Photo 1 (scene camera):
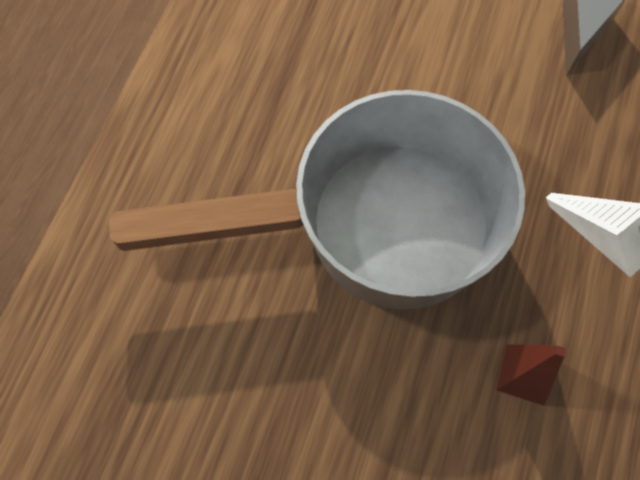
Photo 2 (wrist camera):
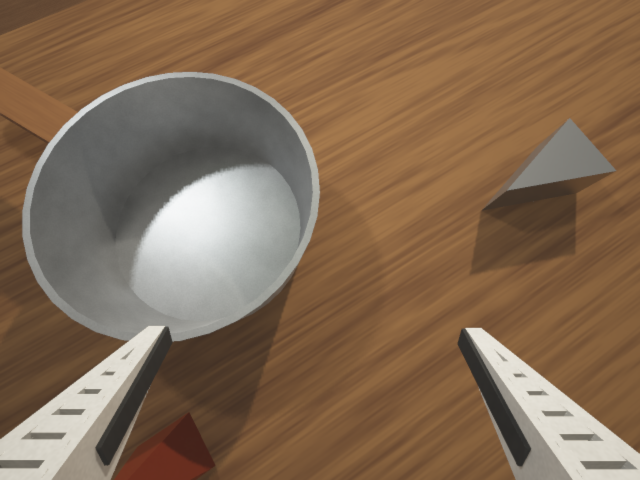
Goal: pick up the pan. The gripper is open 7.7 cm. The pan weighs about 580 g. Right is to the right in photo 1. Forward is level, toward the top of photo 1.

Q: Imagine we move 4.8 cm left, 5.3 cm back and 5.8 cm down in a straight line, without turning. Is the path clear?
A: Yes.
